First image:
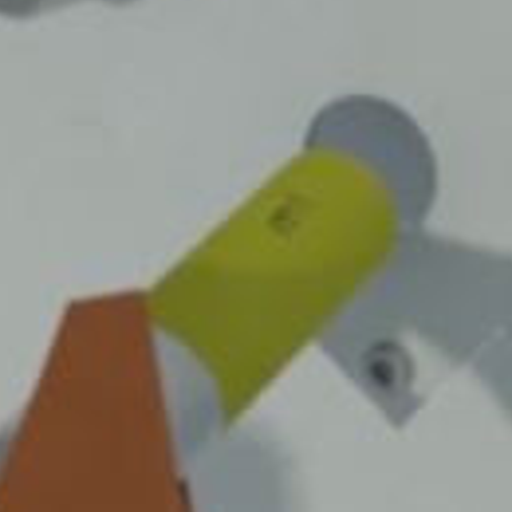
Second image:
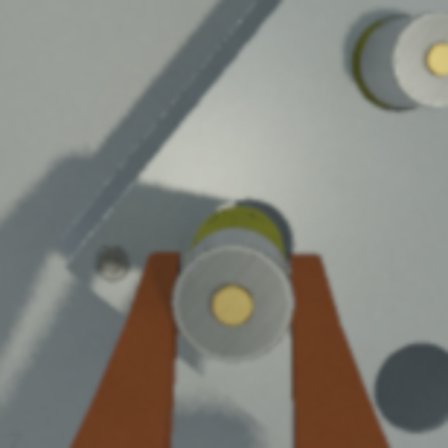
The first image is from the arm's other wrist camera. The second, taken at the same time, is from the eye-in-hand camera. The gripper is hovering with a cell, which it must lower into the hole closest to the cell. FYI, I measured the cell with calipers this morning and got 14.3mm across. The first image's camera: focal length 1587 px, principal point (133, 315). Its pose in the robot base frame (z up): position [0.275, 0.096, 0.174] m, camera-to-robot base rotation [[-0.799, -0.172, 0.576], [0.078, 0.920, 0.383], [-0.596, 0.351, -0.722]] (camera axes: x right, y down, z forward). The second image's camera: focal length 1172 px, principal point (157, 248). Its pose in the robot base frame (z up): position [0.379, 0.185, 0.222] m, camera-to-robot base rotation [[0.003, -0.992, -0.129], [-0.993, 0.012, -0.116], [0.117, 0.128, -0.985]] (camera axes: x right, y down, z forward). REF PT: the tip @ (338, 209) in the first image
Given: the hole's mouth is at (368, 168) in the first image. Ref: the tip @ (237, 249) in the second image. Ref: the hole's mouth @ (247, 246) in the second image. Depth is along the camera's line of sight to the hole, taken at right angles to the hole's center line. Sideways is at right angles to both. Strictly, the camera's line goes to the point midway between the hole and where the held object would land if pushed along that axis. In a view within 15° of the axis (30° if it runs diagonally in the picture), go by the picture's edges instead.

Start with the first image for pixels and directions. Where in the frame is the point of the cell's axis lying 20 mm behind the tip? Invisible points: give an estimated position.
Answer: (235, 311)
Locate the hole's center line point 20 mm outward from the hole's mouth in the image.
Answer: (265, 228)
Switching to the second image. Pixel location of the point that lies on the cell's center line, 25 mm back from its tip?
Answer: (235, 272)
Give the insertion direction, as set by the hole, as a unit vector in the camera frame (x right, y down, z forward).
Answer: [-0.12, -0.13, 0.98]
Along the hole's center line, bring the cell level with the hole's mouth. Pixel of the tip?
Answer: (231, 245)
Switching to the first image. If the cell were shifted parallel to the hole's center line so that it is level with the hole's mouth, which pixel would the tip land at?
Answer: (366, 192)
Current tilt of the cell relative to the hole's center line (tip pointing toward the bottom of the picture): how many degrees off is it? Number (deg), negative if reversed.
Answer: -9
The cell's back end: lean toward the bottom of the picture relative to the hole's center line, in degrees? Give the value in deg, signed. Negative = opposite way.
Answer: +9
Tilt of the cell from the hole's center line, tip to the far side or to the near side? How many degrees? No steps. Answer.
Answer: 6° to the near side
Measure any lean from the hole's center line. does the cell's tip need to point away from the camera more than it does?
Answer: yes
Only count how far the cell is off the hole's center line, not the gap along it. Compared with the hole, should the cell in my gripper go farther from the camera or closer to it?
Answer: It should go closer to the camera.
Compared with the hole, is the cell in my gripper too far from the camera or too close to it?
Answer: It's too far from the camera.
